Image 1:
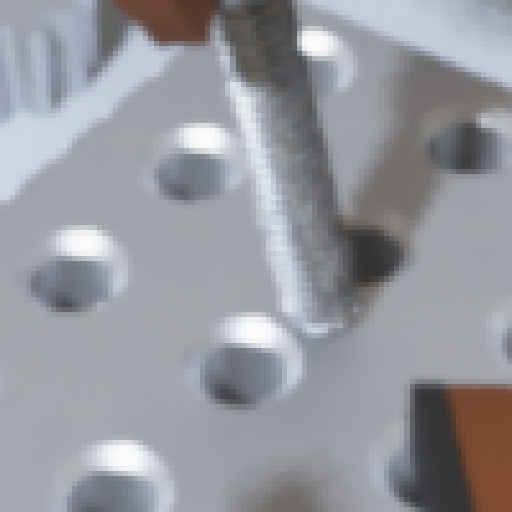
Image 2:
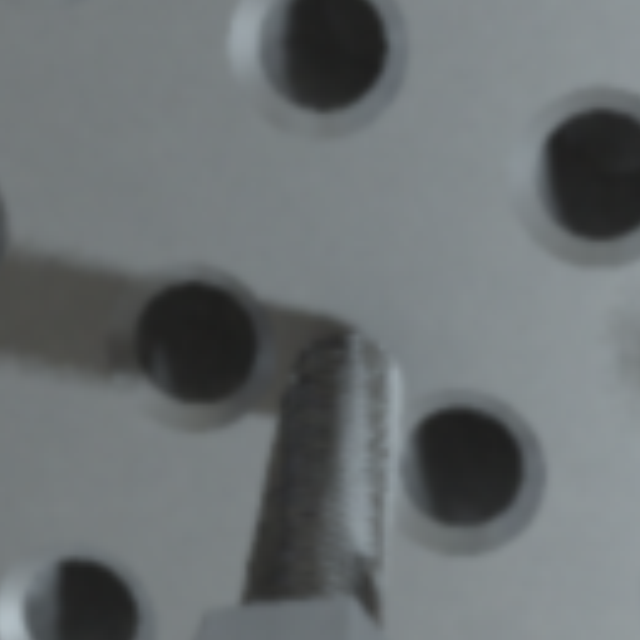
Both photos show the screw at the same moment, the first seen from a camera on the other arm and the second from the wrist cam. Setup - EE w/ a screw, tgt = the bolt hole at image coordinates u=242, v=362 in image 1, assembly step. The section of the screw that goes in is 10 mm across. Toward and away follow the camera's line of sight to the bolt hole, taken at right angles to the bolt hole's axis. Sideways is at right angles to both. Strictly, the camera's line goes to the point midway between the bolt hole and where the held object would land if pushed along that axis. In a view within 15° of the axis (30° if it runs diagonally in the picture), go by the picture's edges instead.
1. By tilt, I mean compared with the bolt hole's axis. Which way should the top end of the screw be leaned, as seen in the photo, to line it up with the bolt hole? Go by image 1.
Right
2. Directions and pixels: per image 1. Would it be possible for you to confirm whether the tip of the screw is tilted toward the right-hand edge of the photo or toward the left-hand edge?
It is tilted toward the right-hand edge.
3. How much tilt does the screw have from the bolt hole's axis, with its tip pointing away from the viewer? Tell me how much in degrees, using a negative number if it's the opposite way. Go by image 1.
3
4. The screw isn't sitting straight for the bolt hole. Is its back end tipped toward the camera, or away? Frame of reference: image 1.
Toward
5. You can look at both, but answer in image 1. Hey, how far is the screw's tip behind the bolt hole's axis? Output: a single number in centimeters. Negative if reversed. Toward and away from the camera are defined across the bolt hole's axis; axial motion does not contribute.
0.74
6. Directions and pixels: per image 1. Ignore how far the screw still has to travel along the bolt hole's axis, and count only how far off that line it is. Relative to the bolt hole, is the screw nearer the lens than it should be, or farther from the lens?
Farther
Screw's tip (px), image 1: [321, 304]
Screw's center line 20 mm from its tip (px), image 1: [294, 195]
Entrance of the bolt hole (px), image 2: [459, 473]
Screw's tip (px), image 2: [343, 385]
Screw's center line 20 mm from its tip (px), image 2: [330, 477]
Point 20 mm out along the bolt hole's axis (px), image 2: [433, 541]
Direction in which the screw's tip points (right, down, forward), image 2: [0.06, -0.43, 0.90]
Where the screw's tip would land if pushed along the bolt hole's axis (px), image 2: [347, 379]
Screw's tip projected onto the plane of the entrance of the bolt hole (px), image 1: [322, 316]
